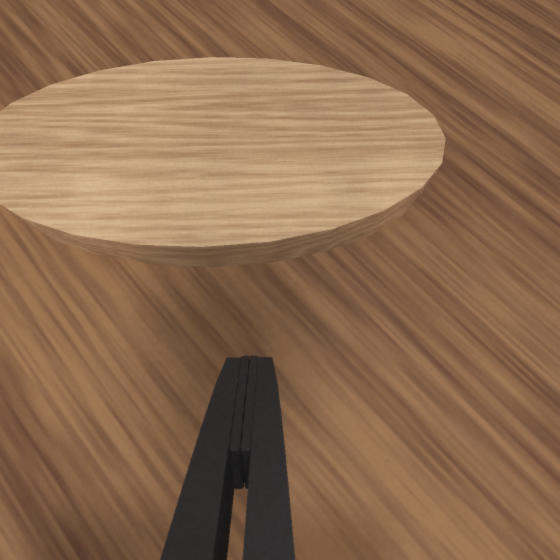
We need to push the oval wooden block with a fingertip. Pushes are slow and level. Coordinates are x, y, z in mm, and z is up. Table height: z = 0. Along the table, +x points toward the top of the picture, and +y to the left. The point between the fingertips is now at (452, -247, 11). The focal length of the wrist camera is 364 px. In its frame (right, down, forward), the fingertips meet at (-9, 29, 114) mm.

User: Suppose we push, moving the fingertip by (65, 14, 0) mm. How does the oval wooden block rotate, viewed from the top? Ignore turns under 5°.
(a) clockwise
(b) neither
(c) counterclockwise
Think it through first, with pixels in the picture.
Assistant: The push goes from (251, 373) to (216, 192).
In the picture, it goes mostly up.
The center of mass is at (211, 160).
The push's line passes through the center of mass.
Pushing up, through the center of mass, slides it with almost no turn.
Answer: b

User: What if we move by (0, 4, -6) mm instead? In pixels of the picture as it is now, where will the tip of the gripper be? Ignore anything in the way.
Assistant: (241, 374)

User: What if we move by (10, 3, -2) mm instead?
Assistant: (244, 343)
